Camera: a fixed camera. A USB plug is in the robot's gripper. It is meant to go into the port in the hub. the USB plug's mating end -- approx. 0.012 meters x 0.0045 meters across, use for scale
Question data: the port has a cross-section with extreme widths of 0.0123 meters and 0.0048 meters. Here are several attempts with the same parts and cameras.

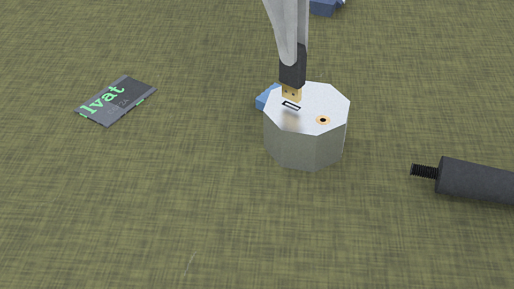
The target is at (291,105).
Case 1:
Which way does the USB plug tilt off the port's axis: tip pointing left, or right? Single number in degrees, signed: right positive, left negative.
0
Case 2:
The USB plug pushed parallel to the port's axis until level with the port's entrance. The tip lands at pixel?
(291,105)
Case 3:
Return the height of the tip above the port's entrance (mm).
5.8 mm

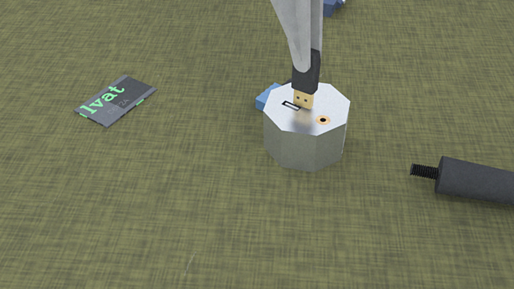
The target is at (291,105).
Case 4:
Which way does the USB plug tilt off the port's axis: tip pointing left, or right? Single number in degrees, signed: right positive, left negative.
-2
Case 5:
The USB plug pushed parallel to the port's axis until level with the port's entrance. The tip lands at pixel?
(302,106)
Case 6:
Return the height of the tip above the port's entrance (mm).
1.0 mm

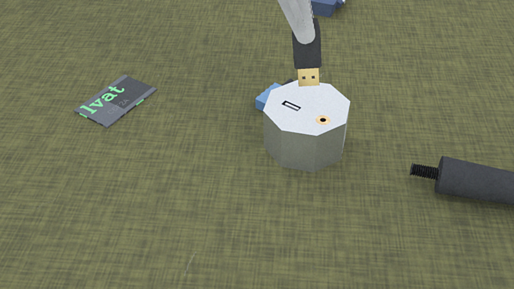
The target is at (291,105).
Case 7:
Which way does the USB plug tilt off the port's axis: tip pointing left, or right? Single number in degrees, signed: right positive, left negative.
6
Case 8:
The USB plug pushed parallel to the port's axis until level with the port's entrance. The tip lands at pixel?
(307,114)
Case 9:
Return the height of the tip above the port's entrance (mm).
23.0 mm

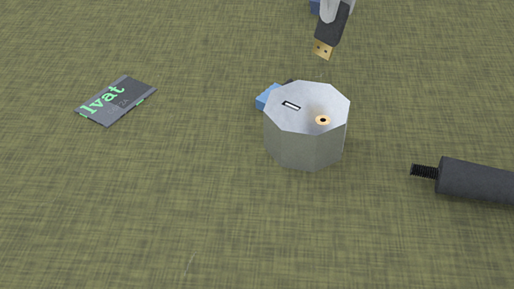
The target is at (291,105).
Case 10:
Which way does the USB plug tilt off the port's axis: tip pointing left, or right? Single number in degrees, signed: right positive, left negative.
-10
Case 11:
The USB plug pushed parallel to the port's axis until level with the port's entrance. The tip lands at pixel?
(319,81)
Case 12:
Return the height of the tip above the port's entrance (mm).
21.0 mm

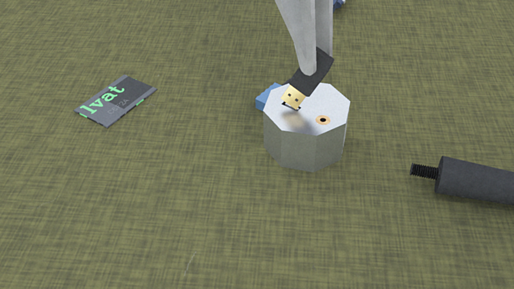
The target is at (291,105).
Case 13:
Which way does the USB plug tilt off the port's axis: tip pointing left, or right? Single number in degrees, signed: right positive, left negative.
-30
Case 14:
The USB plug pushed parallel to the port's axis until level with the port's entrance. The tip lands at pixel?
(288,108)
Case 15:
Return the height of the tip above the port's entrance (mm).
4.1 mm

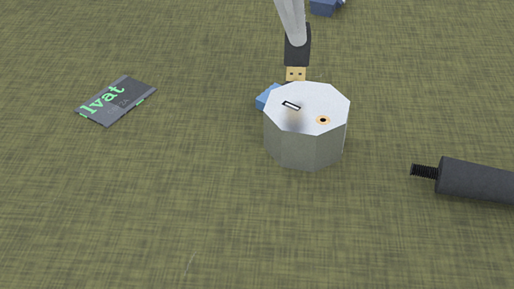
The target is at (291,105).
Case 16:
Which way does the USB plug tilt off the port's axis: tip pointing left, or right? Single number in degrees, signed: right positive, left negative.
-1
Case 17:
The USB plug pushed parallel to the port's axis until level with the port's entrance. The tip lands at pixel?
(294,92)
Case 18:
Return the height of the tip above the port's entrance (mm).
10.4 mm
